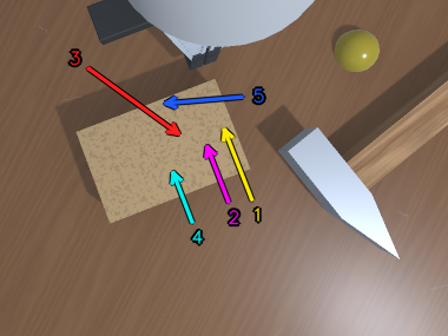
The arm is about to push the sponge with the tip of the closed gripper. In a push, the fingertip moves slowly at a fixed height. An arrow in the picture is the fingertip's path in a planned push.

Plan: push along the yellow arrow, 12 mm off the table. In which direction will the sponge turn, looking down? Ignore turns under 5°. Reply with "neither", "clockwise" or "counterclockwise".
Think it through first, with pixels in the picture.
The push goes from (251, 199) to (224, 129).
In the picture, it goes mostly up.
The center of mass is at (164, 150).
The push's line passes right of the center of mass.
Pushing up, right of the center of mass, turns it counterclockwise.
Answer: counterclockwise
